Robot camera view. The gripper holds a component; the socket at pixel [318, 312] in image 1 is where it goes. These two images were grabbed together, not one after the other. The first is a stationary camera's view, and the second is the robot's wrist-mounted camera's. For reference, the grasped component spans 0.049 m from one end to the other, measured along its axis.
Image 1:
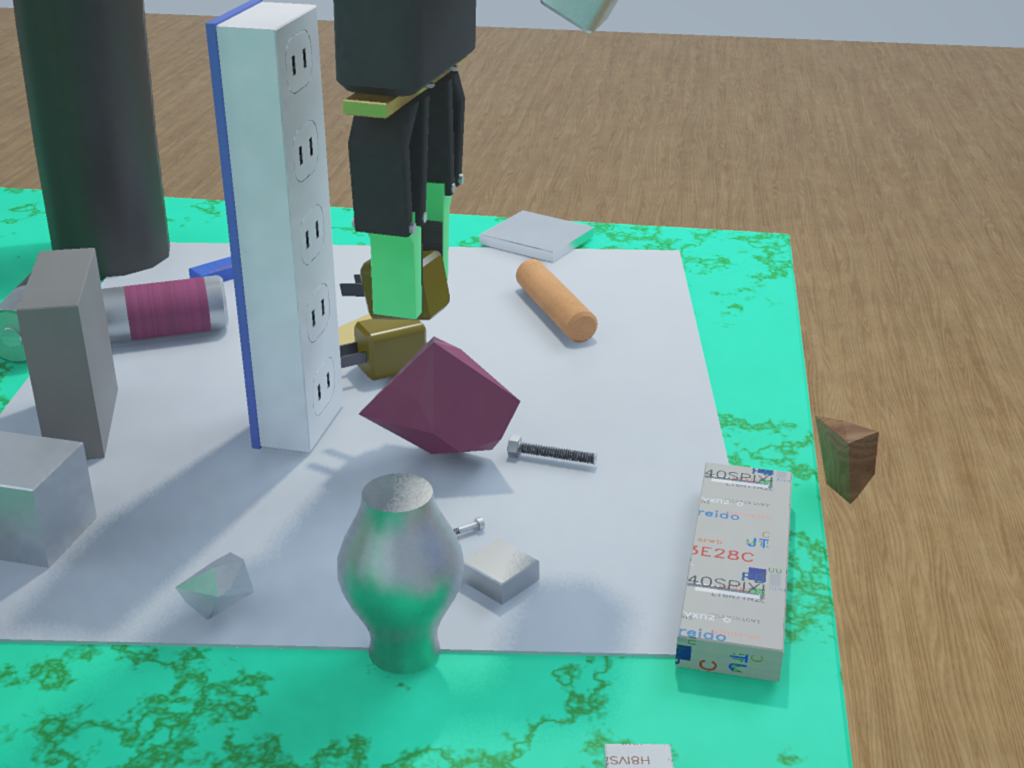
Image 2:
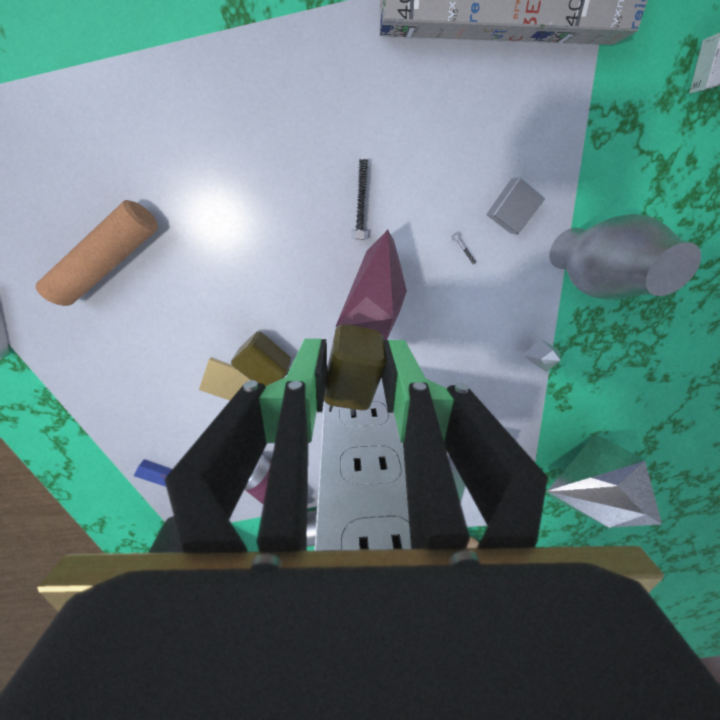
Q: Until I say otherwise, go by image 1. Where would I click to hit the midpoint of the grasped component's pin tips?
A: (347, 285)

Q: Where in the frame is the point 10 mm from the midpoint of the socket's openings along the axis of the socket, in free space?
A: (338, 314)

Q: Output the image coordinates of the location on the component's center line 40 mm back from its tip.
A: (419, 285)

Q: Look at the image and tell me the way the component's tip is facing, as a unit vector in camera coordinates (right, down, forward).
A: [-0.89, -0.04, 0.45]

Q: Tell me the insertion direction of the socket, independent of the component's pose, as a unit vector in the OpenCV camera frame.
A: [-0.98, -0.11, 0.19]

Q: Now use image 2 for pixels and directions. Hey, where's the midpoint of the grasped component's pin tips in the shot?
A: (341, 409)

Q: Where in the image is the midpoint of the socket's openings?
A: (363, 412)

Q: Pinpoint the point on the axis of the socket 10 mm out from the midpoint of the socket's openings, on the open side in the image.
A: (363, 399)

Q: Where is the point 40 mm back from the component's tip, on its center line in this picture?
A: (357, 355)

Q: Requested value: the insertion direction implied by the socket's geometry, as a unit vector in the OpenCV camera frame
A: [0.00, 0.88, 0.48]

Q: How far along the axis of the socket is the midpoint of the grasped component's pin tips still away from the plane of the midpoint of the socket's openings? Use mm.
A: 10.6 mm

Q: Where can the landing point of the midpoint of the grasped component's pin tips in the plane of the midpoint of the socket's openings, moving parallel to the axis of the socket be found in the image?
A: (341, 424)

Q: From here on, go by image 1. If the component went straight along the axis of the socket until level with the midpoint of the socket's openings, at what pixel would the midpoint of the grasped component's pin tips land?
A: (326, 283)

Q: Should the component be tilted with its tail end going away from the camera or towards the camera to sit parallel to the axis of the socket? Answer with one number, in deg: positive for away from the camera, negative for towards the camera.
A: 16

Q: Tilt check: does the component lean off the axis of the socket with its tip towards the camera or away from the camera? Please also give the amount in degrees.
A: Away, 16°

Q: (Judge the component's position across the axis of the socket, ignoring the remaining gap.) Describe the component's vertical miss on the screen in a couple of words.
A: Too far up

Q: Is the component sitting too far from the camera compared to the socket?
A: Yes

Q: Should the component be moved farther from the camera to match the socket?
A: No

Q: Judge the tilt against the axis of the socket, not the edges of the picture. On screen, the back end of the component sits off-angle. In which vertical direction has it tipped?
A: Up

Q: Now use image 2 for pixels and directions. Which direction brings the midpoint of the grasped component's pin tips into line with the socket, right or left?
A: Right

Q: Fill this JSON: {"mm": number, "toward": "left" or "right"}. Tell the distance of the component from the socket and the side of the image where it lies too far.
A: {"mm": 13.2, "toward": "left"}
